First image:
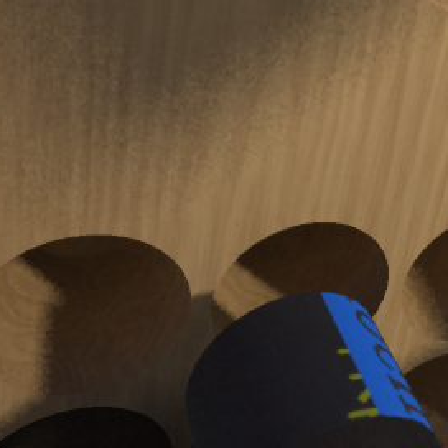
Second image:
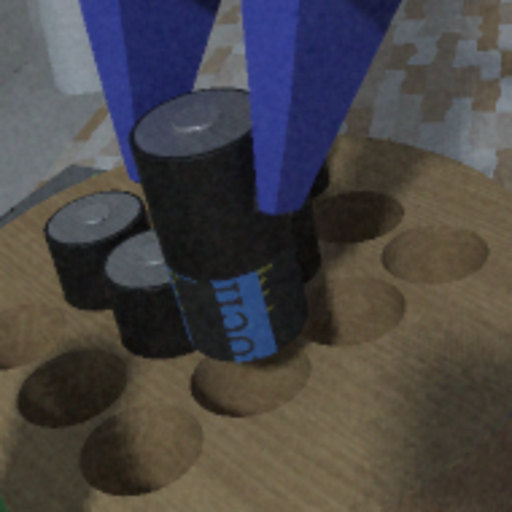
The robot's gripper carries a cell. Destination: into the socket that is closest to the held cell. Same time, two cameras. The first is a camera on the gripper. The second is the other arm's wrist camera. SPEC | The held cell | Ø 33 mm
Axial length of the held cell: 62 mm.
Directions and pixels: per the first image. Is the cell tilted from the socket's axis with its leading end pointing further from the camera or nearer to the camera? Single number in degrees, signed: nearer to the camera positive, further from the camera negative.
-1
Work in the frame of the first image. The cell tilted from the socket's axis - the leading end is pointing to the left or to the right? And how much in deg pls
4 degrees left
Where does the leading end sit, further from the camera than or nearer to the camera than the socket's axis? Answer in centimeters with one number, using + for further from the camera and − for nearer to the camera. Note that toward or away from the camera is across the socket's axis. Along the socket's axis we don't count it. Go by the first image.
+0.15
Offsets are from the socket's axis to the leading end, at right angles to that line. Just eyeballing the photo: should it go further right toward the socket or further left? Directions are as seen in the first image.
It should go further right.
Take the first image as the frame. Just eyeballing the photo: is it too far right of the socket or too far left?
It's too far left.
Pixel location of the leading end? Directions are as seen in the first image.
(286, 371)
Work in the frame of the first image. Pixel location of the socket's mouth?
(304, 296)
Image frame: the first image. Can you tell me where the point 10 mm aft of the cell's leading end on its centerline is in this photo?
(303, 416)
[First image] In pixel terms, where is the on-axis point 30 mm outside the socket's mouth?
(347, 429)
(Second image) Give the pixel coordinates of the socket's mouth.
(249, 374)
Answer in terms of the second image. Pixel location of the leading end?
(248, 319)
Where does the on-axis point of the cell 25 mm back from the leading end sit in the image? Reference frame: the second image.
(228, 245)
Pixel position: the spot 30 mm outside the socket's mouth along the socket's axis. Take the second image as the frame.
(228, 284)
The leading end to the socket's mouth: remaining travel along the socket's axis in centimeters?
1.37 cm
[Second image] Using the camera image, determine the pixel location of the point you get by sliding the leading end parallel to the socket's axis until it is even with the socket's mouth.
(257, 359)
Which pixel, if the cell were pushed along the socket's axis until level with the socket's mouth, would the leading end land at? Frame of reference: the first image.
(271, 314)
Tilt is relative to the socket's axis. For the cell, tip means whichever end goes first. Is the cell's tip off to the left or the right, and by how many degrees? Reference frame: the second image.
The right, 2°
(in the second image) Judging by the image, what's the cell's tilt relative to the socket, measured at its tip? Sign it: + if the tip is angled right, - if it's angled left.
2°
